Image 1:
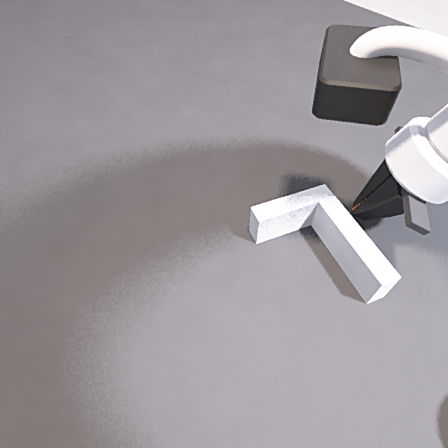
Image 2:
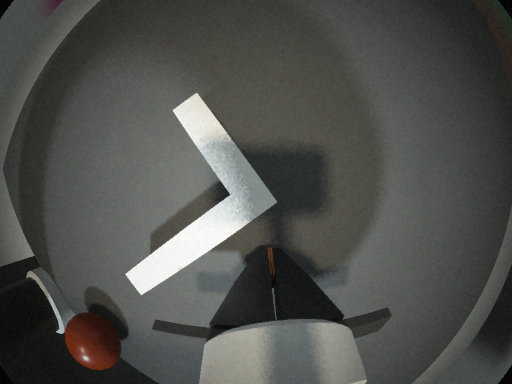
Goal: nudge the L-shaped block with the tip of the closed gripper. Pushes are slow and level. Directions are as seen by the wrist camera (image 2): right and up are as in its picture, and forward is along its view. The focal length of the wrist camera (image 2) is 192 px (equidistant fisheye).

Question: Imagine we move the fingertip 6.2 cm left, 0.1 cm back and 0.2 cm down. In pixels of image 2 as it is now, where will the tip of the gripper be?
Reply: (175, 253)

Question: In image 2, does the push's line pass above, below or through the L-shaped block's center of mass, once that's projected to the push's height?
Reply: Below it

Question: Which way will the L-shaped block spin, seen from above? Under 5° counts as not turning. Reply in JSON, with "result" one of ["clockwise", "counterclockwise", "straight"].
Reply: {"result": "clockwise"}

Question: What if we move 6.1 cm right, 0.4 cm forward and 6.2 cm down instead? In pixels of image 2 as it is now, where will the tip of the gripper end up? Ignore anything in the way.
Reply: (341, 317)

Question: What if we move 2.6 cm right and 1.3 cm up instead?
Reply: (309, 233)

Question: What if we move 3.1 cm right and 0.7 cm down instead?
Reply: (315, 263)
